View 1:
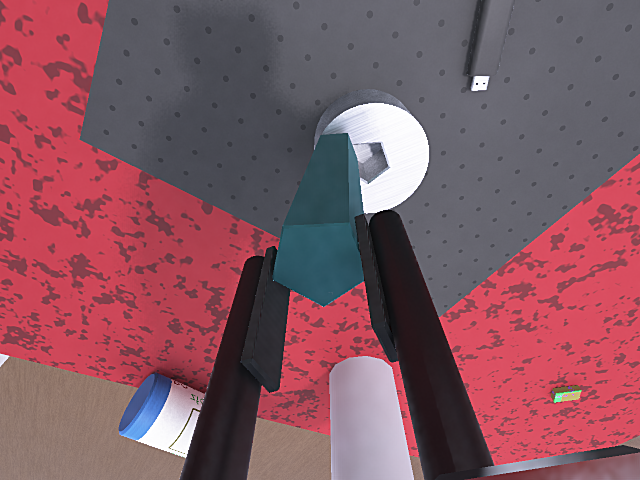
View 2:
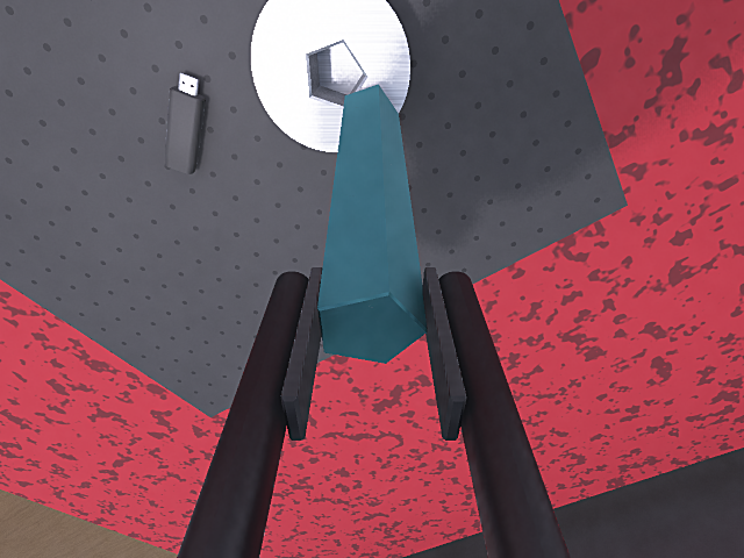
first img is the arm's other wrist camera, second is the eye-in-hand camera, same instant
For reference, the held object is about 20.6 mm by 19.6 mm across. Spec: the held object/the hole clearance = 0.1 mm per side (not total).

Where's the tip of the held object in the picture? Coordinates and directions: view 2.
[369, 113]
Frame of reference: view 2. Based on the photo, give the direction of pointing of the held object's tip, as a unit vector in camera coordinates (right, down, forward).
[-0.01, -0.69, 0.72]
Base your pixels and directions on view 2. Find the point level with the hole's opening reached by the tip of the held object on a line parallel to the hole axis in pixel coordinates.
[369, 111]
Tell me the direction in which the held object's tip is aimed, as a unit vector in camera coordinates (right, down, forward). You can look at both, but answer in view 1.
[0.07, -0.45, 0.89]
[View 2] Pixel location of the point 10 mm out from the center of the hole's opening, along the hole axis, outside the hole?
[332, 80]
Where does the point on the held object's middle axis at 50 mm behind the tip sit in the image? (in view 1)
[330, 184]
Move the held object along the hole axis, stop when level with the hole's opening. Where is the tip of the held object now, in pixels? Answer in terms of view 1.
[335, 150]
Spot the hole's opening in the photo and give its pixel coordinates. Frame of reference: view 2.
[334, 76]
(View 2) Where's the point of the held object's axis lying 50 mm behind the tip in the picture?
[369, 182]
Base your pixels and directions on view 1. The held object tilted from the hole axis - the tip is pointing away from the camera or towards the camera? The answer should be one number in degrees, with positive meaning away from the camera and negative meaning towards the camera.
9
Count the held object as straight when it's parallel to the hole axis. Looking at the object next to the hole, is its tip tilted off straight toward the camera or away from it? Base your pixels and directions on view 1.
Its tip is tilted off away from the camera.
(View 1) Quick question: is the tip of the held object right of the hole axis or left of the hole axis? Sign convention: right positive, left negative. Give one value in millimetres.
-14.2
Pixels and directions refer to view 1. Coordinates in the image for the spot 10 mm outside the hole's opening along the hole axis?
[370, 170]
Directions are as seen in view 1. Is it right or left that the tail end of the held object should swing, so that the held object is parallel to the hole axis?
right
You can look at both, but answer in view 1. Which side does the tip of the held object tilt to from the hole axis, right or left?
right
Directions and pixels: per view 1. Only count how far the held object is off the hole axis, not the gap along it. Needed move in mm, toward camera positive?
-9.7 mm
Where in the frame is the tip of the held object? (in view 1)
[335, 152]
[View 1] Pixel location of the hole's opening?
[367, 162]
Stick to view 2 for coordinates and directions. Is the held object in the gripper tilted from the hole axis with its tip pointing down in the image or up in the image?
up
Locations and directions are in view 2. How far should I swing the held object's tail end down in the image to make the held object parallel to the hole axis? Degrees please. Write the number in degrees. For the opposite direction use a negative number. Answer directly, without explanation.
-9
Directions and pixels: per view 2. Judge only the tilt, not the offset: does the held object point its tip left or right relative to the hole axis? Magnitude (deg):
0 deg
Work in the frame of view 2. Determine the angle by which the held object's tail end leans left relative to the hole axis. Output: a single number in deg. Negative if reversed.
0
